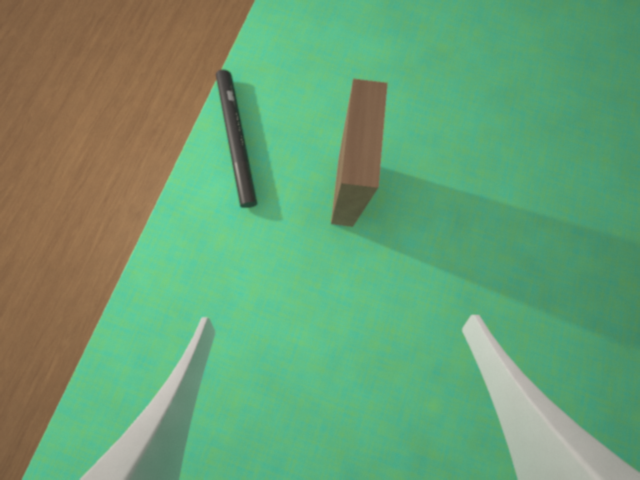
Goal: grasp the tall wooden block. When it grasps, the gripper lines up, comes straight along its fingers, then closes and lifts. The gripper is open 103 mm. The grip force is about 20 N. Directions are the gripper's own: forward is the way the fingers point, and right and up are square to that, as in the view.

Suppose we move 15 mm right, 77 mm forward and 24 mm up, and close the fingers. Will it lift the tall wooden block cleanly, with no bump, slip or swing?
Yes.

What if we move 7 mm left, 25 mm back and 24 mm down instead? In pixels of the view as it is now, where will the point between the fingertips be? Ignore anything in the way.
[324, 414]

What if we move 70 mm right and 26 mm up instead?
[548, 279]
